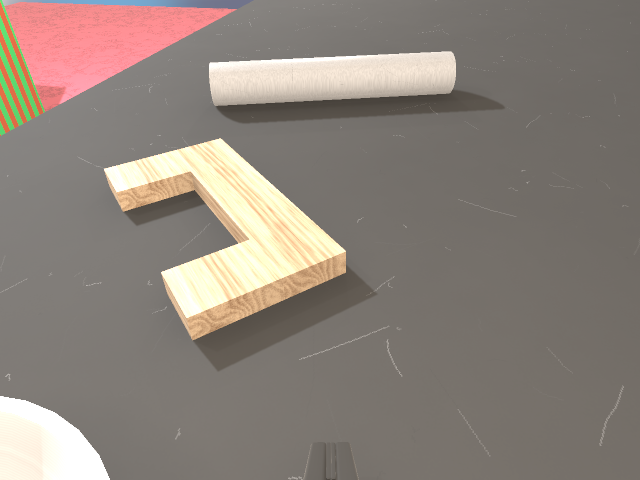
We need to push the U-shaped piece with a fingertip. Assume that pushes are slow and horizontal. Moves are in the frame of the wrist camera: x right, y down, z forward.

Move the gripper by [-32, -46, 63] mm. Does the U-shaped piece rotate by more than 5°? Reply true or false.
false

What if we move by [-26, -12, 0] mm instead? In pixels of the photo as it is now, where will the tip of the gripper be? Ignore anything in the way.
[235, 416]
